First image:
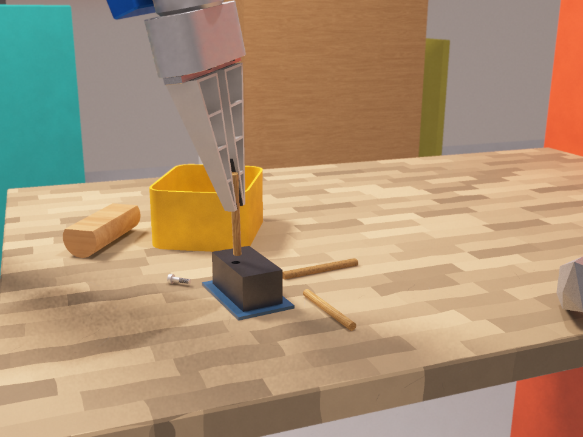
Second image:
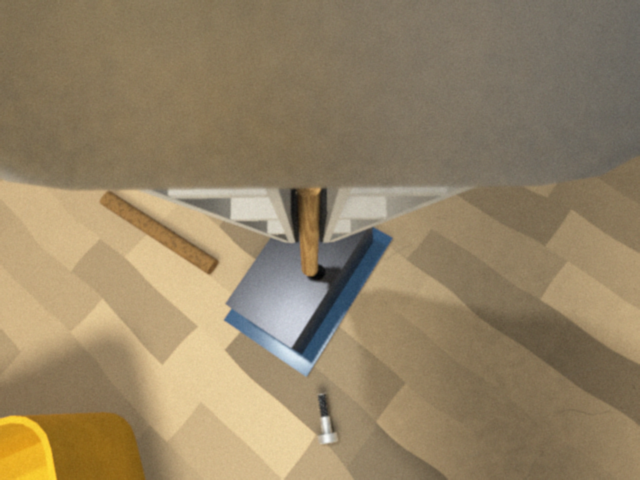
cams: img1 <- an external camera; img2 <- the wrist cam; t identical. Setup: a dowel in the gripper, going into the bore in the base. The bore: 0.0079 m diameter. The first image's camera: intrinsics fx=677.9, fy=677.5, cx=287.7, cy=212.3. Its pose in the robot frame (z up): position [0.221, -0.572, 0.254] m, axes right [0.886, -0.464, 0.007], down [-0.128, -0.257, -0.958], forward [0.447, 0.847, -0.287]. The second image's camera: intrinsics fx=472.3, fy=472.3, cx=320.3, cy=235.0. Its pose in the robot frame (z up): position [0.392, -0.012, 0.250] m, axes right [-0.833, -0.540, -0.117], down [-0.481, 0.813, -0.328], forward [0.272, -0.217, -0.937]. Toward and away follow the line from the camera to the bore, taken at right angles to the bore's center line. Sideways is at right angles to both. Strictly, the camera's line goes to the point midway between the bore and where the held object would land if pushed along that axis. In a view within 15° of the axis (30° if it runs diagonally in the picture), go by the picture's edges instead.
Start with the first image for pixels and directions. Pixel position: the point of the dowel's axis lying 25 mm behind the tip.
(236, 229)
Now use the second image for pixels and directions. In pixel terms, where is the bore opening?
(317, 272)
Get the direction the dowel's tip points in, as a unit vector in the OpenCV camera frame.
[-0.02, 0.39, 0.92]
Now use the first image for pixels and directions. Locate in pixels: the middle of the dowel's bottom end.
(237, 254)
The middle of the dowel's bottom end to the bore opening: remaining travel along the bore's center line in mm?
7 mm
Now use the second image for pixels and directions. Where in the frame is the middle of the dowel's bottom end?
(309, 268)
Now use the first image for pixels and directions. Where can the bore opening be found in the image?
(235, 262)
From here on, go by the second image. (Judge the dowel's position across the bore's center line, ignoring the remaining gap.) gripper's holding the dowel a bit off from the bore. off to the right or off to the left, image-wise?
to the left
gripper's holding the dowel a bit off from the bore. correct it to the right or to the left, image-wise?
to the right
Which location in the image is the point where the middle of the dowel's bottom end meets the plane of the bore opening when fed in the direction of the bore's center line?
(311, 272)
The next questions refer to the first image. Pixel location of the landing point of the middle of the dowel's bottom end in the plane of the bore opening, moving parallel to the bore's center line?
(237, 261)
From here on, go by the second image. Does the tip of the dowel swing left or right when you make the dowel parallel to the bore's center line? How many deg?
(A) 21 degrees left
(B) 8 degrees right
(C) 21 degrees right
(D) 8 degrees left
B
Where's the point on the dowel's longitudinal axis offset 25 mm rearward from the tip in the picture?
(309, 248)
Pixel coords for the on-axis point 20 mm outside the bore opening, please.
(311, 260)
